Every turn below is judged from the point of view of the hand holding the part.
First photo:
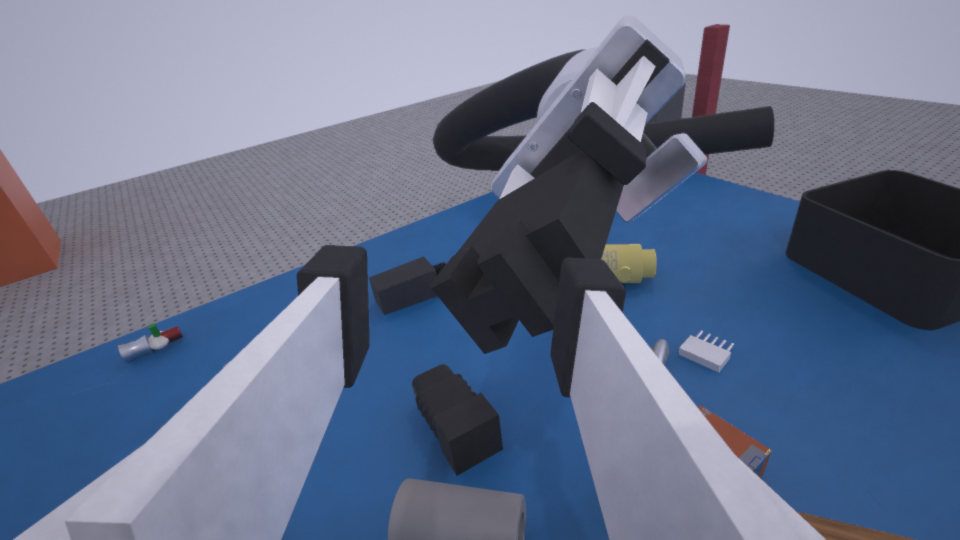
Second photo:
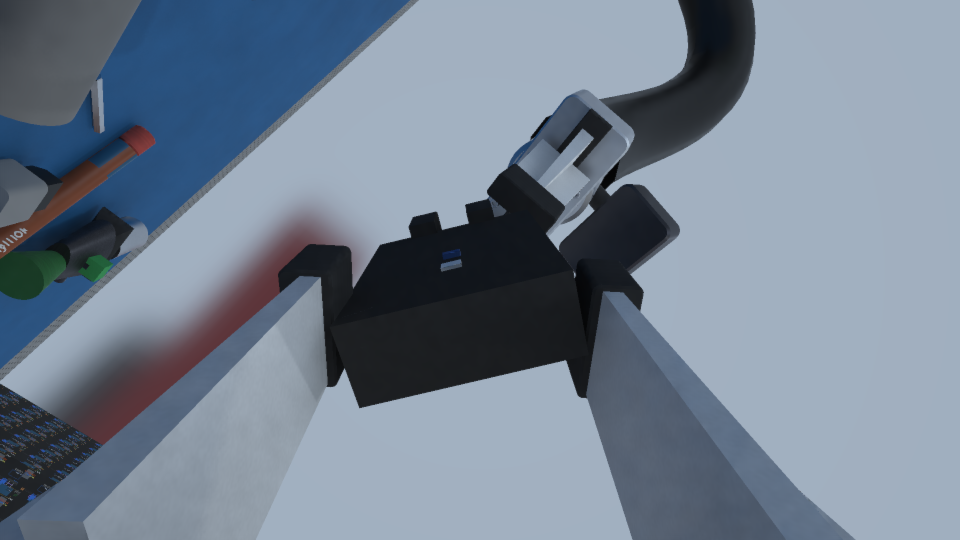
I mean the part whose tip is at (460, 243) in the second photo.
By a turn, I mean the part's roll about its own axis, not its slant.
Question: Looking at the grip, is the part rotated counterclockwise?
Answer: Yes

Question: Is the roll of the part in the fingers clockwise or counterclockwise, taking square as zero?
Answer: Counterclockwise

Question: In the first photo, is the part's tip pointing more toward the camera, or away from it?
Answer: Toward
